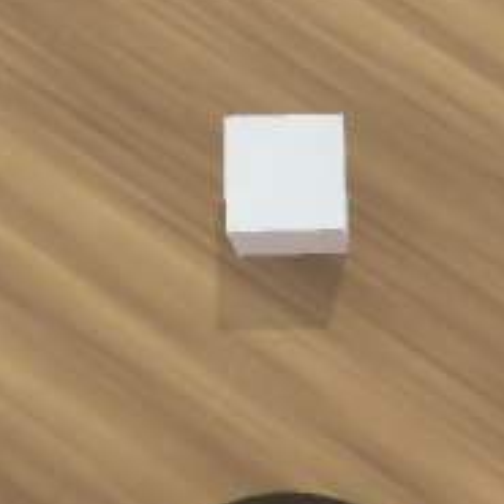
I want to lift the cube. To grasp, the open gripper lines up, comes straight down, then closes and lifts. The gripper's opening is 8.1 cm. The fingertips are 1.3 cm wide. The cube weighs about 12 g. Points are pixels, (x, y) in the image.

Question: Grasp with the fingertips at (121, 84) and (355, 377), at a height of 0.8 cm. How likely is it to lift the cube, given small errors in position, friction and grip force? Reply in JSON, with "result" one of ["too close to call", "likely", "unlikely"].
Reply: {"result": "unlikely"}
